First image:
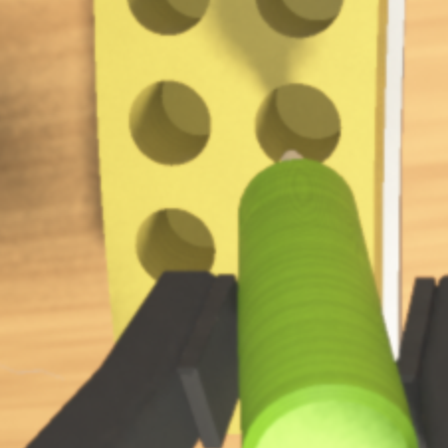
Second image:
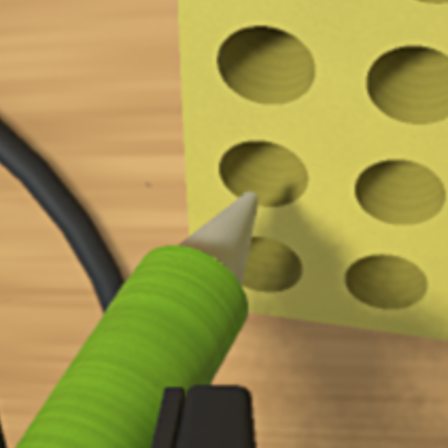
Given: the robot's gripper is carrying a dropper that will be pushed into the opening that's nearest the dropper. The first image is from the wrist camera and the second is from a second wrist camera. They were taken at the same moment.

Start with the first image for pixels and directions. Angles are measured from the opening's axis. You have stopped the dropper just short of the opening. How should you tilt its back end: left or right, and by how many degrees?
Left, 10.6°
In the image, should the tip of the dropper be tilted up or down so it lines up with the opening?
down
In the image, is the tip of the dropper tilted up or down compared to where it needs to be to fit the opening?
up
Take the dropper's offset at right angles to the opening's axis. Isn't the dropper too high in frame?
No
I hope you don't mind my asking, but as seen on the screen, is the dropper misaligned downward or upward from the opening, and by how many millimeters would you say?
Downward, 2.7 mm
